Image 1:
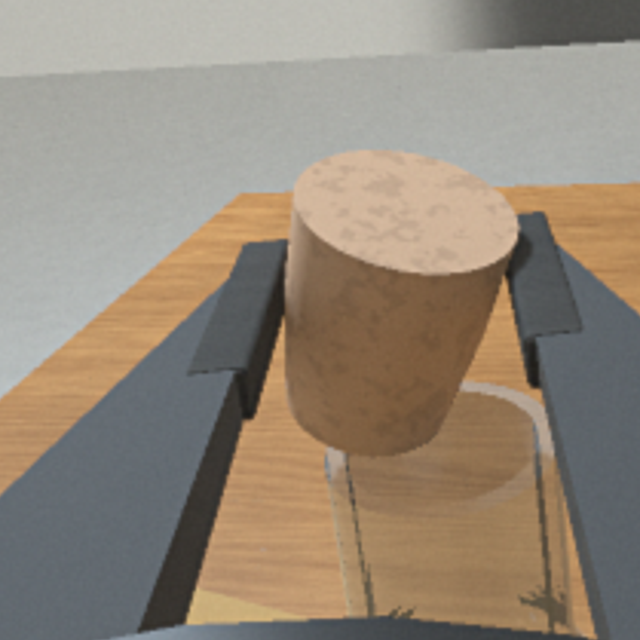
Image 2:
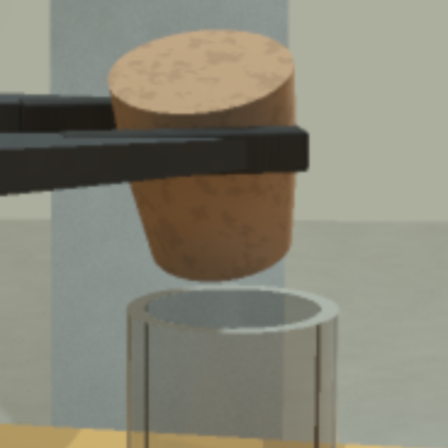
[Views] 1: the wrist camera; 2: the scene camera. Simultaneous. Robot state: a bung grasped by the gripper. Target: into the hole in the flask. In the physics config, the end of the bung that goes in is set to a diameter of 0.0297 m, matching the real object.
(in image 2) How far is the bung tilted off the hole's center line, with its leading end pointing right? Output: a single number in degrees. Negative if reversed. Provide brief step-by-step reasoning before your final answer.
Leading end at [222, 244]
30 mm back along its center line: [203, 94]
If it were straight, that would be at [223, 76]
The difference has a component of 19.2 px left
At about 5.84 px/mm, that's 19.2 / 5.84 = 3.3 mm
Its top leans asin(3.3 / 30) = 6° that way, so its leading end points right
So: +6
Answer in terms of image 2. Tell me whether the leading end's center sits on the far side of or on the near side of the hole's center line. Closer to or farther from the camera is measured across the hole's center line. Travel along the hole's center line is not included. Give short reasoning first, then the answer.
Image 2: leading end at [222, 244], hole at [233, 308]
Image 1: leading end at [367, 396], hole at [441, 442]
Let g be the gap along the axis, d the offset away from image 2's camera, and s the offset to the right in image 2
s ≈ -2.1 mm
In image 2 it looks 11.2 mm out along the axis: 0.97 g + 0.23 d = 11.2
In image 1 it looks -10.5 mm across the axis (right is positive): -0.95 d + 0.3 s = -10.5
Solving: g = 9.1 mm, d = 10.4 mm
So: far side
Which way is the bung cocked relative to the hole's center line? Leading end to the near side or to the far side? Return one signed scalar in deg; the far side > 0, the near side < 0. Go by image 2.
+19
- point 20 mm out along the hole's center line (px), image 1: [428, 326]
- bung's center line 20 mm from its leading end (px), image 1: [389, 291]
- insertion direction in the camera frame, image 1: [0.09, 0.96, 0.28]
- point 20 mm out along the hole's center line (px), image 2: [234, 194]
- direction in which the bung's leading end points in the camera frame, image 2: [0.06, 0.87, 0.49]
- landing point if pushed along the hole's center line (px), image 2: [221, 294]
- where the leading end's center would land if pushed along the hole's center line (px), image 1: [374, 447]
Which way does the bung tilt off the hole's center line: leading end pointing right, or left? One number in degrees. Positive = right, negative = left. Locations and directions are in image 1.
-16
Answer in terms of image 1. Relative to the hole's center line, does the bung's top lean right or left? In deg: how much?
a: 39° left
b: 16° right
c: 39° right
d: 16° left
b
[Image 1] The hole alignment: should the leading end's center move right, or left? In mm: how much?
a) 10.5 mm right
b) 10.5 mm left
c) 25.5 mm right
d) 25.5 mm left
a
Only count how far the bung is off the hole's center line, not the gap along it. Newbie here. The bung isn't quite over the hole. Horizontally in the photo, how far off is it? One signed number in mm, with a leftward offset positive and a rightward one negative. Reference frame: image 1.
+10.5 mm
